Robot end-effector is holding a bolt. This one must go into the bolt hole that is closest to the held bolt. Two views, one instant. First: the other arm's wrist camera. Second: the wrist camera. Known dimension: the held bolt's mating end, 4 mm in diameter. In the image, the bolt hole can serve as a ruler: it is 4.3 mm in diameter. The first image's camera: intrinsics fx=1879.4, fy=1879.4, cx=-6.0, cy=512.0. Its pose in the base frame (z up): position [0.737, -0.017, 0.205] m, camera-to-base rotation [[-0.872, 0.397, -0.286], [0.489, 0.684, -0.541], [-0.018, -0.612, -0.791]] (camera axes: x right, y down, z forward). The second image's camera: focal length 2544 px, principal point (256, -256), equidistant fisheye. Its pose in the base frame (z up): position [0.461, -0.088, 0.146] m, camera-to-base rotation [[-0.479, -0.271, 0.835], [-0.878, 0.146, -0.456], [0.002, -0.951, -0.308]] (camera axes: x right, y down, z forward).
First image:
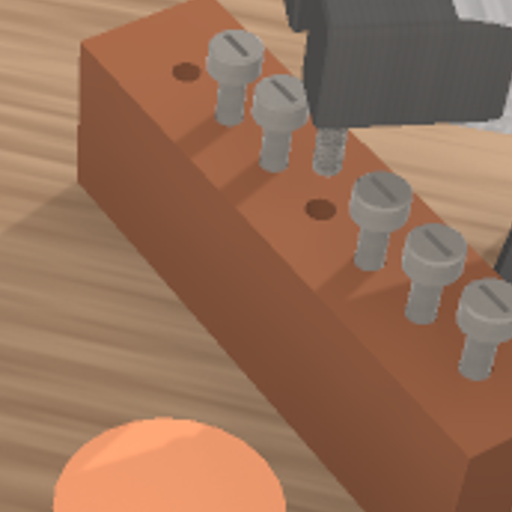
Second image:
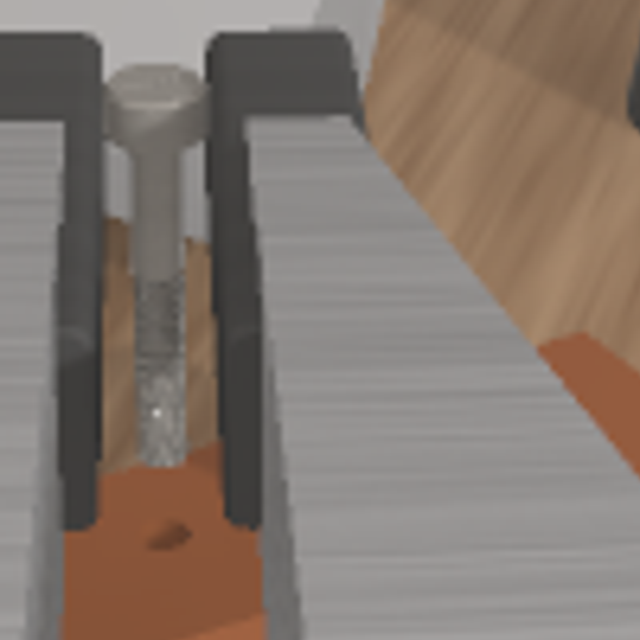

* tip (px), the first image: (327, 167)
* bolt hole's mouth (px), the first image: (320, 209)
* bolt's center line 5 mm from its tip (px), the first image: (331, 138)
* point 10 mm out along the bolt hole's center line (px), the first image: (329, 153)
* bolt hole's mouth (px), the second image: (163, 534)
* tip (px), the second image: (162, 455)
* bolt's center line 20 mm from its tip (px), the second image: (157, 231)
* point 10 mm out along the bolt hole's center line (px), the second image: (161, 430)
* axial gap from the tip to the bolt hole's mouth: 0.0076 m
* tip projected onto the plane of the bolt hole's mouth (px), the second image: (164, 534)
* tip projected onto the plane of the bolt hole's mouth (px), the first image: (320, 209)
